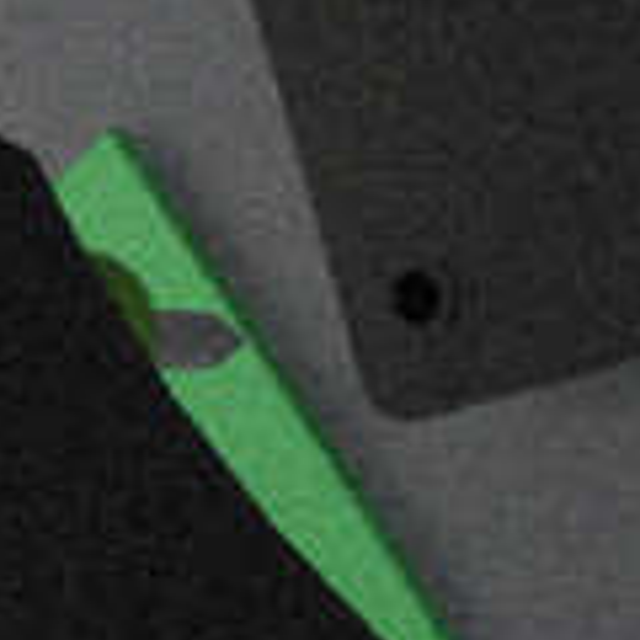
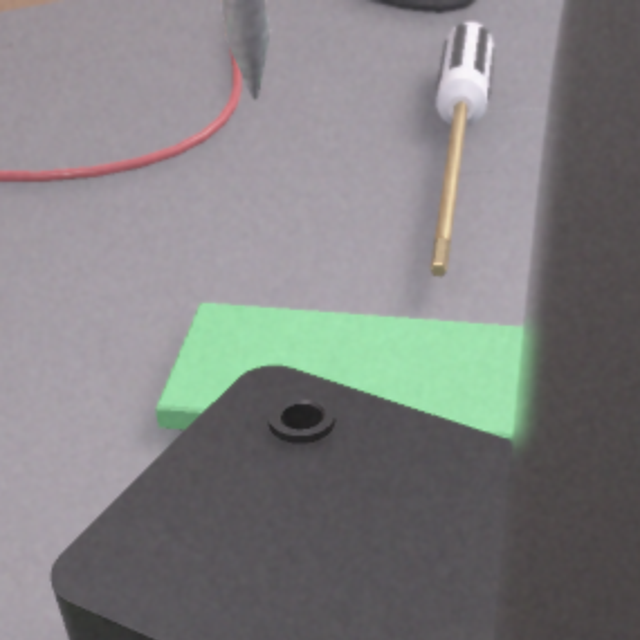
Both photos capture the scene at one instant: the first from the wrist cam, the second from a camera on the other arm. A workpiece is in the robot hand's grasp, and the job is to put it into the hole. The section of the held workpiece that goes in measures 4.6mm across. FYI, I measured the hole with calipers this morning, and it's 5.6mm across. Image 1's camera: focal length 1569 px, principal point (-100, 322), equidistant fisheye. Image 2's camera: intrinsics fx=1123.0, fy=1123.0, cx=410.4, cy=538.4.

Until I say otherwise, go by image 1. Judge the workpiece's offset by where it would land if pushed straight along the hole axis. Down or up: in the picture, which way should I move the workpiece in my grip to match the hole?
up
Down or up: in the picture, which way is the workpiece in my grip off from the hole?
down
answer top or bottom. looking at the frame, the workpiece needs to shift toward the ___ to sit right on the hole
top
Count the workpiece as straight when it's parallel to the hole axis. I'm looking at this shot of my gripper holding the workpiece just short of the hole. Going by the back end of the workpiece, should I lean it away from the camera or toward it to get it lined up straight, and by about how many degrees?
Away from the camera, 6°
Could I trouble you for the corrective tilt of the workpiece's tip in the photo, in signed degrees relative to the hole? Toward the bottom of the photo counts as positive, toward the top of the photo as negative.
-4°
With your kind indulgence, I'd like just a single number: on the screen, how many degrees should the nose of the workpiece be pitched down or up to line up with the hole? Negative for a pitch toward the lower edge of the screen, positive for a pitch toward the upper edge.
+4°
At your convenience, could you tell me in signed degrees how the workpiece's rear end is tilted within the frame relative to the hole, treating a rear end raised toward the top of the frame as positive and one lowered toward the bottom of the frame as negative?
+4°
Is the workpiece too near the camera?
Yes
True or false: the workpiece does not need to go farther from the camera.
False
